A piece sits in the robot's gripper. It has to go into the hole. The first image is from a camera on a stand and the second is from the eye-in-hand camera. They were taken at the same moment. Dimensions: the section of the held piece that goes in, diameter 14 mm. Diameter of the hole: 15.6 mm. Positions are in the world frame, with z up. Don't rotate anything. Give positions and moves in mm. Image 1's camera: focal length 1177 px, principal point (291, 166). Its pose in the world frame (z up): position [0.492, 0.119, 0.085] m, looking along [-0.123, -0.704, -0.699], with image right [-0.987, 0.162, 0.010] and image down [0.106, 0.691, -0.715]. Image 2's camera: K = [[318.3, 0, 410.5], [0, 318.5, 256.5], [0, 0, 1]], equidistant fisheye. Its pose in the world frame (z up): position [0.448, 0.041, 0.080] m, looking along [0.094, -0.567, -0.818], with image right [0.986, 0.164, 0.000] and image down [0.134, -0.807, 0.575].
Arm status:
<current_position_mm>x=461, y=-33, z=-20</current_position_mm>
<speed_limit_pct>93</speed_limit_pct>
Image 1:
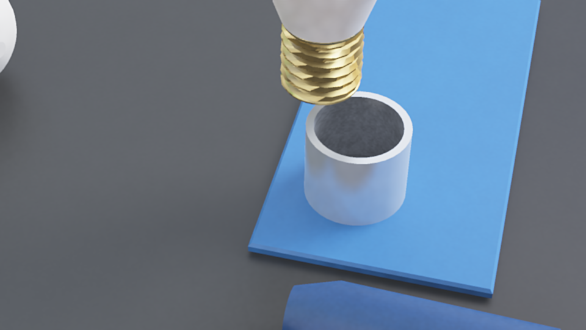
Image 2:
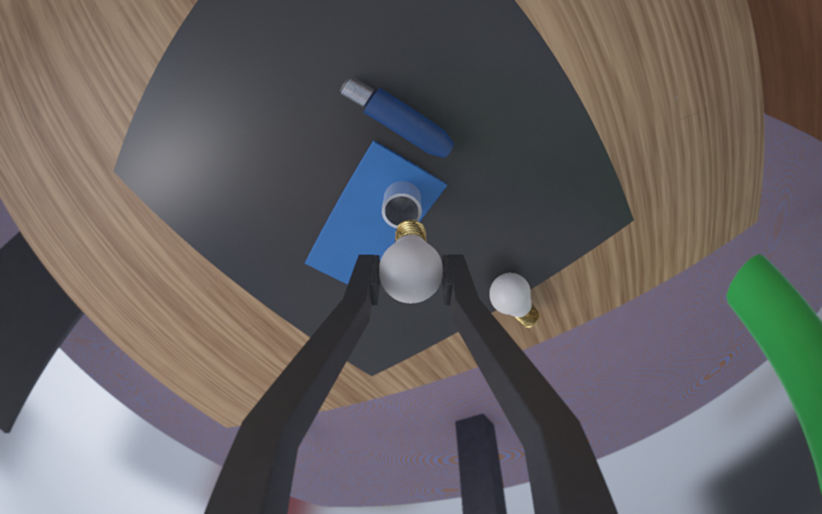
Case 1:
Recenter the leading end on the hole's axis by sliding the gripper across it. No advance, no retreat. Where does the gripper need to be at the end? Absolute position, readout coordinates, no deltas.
x=456, y=-26, z=-20
